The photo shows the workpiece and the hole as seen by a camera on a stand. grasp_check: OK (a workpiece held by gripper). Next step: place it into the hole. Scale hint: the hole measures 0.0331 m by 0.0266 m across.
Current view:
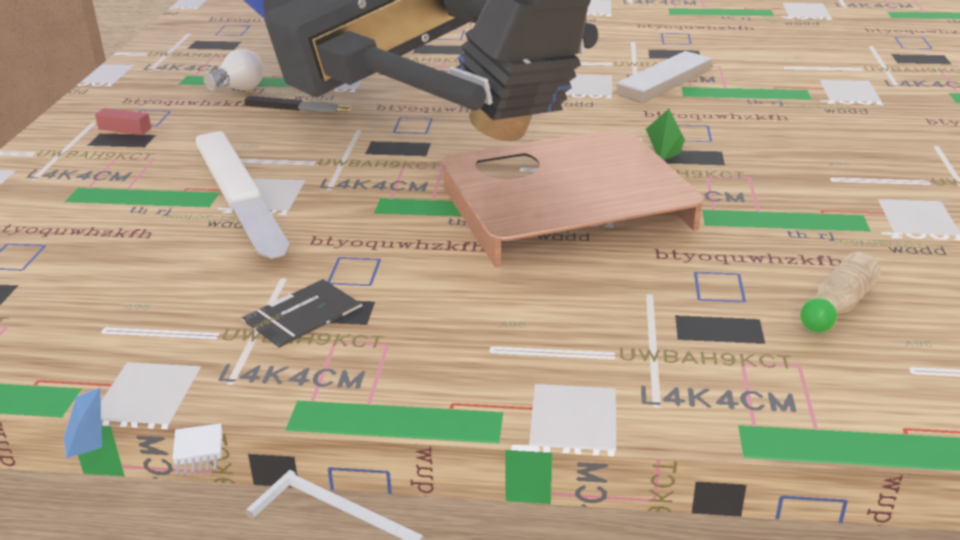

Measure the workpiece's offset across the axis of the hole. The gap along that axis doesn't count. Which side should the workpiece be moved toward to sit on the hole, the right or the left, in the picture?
right
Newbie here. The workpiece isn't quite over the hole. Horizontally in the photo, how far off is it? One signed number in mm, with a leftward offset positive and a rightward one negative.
+5.4 mm
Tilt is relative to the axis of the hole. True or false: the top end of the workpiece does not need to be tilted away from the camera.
False
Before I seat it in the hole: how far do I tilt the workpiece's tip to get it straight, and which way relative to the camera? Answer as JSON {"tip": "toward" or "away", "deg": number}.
{"tip": "toward", "deg": 6}
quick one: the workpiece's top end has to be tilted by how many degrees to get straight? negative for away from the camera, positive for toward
-6°
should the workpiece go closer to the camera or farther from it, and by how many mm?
farther from the camera, 2.3 mm
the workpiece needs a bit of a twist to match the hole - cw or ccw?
cw
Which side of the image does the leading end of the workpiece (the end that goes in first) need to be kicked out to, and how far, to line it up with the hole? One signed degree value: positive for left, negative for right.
-18°
